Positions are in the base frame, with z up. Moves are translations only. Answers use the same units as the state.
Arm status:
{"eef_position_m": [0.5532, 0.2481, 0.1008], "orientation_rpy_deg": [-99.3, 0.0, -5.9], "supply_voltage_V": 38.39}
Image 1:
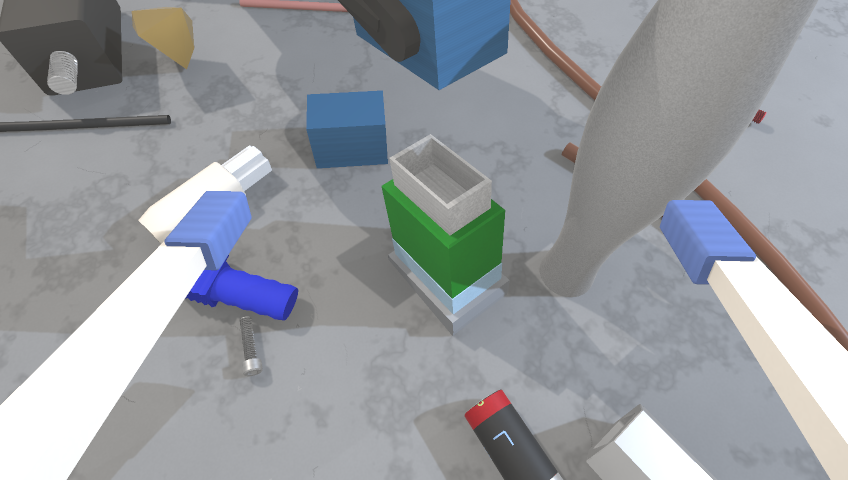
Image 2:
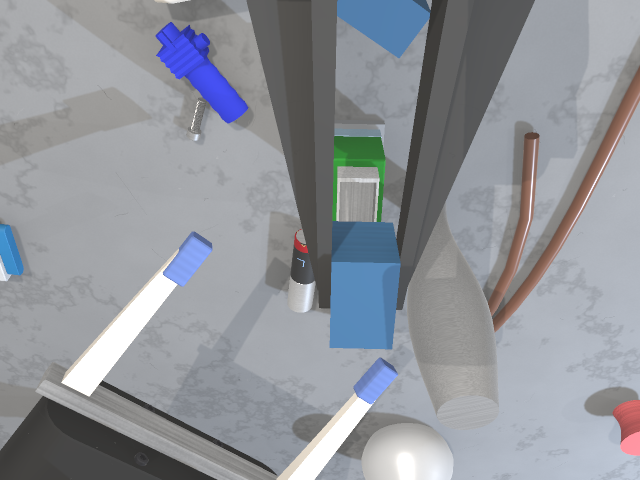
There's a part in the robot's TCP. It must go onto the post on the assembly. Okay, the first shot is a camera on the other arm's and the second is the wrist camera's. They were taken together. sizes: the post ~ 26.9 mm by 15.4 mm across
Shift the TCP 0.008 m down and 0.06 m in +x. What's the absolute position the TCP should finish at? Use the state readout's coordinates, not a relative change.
[0.6132, 0.2481, 0.0928]

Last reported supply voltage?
38.39 V
